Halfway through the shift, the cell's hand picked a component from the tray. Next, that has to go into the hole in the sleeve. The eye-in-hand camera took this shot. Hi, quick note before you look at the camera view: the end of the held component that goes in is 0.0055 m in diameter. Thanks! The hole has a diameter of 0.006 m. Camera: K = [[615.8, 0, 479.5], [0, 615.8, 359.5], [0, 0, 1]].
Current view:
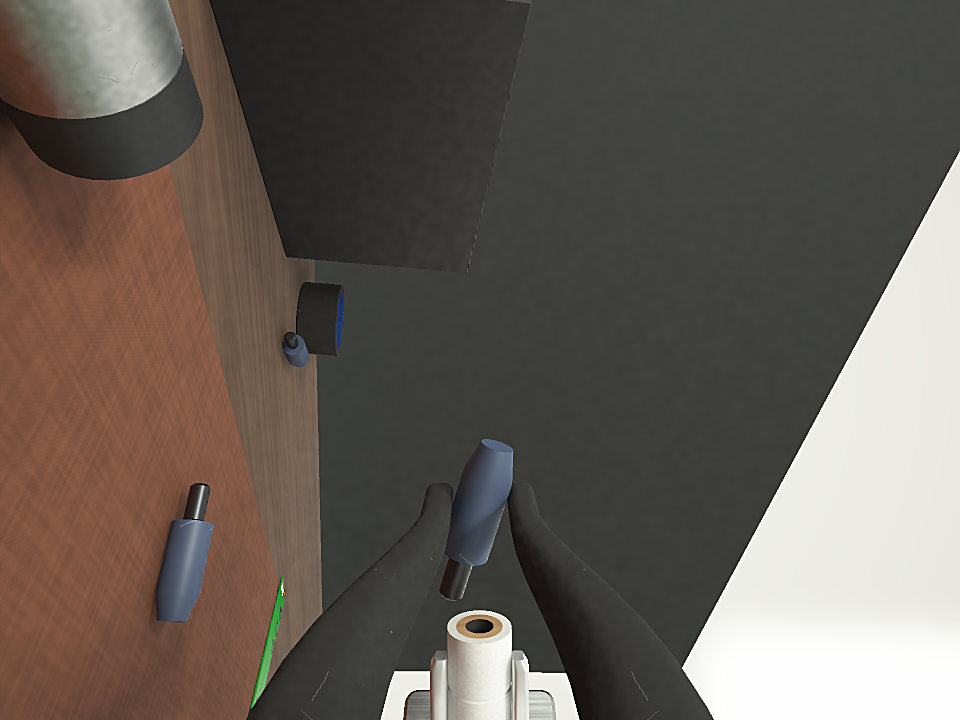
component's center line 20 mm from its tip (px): (475,514)
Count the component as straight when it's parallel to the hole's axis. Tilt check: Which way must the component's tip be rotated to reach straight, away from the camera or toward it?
The tip must be rotated 5° toward the camera.
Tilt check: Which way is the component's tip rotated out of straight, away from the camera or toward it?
The tip is rotated 5° away from the camera.
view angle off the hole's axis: 62 degrees
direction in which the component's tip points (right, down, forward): [-0.29, 0.94, 0.16]
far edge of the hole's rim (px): (479,619)
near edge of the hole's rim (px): (479,633)
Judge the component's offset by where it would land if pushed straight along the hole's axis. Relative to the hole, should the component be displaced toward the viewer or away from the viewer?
Toward the viewer
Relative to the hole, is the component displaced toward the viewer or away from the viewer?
Away from the viewer
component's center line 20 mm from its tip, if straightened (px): (449,508)
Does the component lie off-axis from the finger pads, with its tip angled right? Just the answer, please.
no
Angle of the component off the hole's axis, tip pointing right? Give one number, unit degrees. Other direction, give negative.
-17
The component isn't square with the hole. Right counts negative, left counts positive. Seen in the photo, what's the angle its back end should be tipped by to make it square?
17°
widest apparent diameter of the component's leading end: 17 px
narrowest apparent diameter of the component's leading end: 9 px
